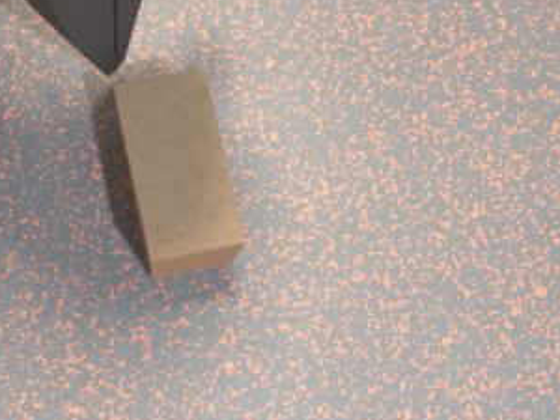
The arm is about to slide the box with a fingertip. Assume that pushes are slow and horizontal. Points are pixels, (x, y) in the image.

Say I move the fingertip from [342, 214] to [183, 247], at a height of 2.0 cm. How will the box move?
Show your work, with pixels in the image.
In the image, it goes mostly left.
The center of mass is at [176, 181].
The push's line passes below the center of mass.
Pushing left, below the center of mass, turns it clockwise.
Answer: It slides, and turns clockwise by about 35° (seen from above).
